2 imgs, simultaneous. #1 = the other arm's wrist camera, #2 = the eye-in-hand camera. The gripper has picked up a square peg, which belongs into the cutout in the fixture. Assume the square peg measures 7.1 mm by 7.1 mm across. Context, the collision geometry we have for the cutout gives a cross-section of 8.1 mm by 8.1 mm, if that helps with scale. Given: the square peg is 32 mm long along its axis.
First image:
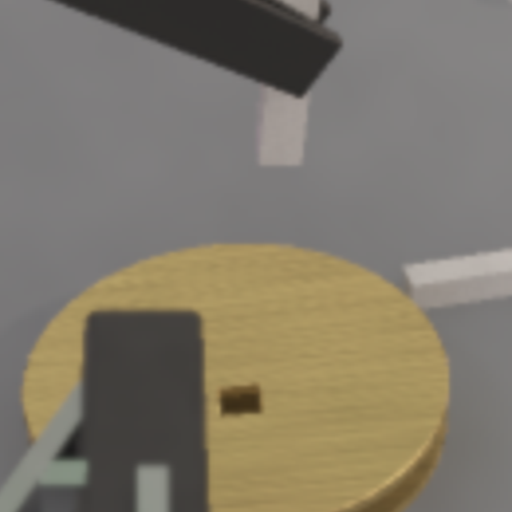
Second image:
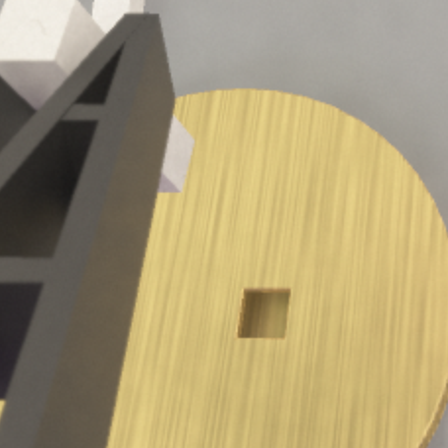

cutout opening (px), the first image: (240, 399)
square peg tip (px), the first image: (278, 154)
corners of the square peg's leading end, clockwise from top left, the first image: (255, 144), (296, 145), (301, 165), (259, 164)
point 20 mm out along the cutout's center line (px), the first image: (234, 320)
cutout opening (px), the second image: (263, 313)
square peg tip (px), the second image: (160, 166)
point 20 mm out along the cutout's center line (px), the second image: (229, 292)
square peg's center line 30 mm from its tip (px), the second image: (40, 39)
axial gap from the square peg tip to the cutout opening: 55.8 mm
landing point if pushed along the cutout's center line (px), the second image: (272, 259)
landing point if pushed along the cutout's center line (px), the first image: (287, 395)
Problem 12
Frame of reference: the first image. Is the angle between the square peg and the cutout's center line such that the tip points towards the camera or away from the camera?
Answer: towards
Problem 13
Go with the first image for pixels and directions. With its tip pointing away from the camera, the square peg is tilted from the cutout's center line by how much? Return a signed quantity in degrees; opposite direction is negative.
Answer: -5
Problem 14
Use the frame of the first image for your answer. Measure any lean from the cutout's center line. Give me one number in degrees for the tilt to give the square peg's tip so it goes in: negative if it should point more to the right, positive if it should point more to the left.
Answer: -7°
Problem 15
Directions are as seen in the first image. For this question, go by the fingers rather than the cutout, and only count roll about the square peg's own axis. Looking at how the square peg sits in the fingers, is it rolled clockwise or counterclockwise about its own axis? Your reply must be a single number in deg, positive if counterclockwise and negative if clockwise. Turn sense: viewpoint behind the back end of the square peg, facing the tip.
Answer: -1
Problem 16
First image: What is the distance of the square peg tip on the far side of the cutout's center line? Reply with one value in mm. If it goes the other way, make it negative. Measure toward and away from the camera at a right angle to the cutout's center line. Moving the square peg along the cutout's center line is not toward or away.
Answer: +0.3
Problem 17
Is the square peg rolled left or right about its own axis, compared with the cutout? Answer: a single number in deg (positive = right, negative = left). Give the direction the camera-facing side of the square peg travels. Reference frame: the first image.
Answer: -1
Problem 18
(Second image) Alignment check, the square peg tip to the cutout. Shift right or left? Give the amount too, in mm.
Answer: left, 0.5 mm
